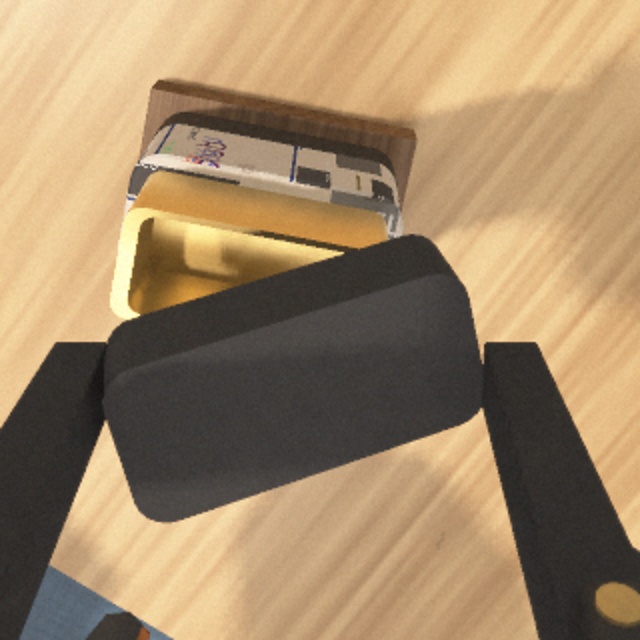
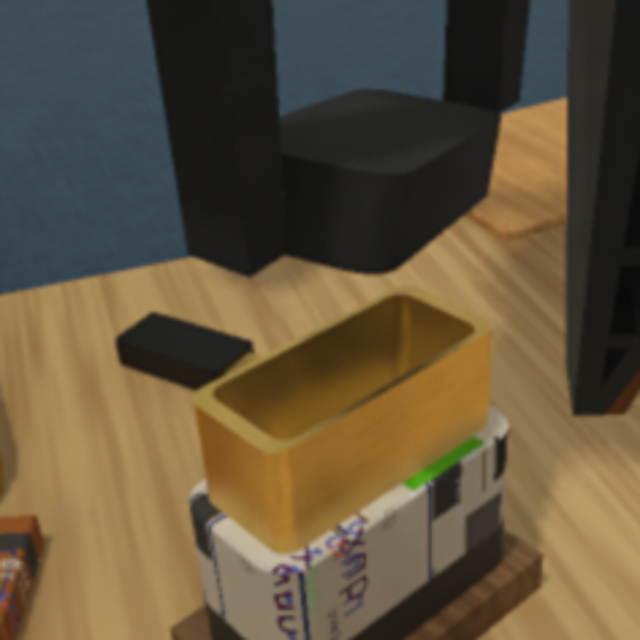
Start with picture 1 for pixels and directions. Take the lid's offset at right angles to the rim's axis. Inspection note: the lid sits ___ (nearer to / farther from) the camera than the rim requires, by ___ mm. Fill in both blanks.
Nearer to, 2 mm

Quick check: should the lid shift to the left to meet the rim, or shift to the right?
It should shift to the left.

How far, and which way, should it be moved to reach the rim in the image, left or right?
8 mm left

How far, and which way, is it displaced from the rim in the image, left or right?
8 mm right

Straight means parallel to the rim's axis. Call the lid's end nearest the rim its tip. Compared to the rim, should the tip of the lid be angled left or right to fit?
Right.

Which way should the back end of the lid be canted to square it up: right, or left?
It should be canted left.

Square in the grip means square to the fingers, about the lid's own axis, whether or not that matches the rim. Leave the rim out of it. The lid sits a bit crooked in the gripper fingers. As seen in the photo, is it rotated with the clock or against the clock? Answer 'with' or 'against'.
against

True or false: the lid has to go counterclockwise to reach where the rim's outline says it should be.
False.
